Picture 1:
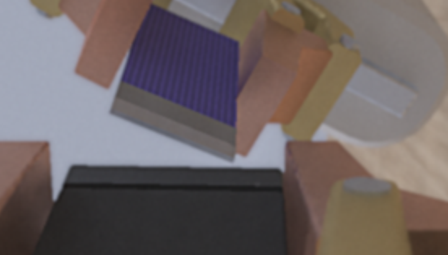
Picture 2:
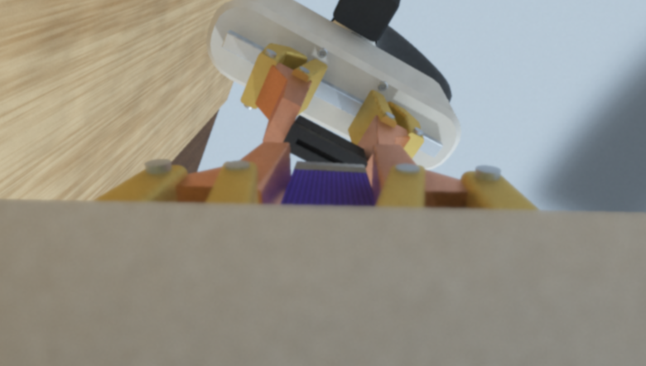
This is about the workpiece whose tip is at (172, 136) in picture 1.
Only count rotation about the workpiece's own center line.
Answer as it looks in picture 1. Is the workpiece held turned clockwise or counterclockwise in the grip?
counterclockwise
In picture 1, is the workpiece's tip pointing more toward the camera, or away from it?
toward
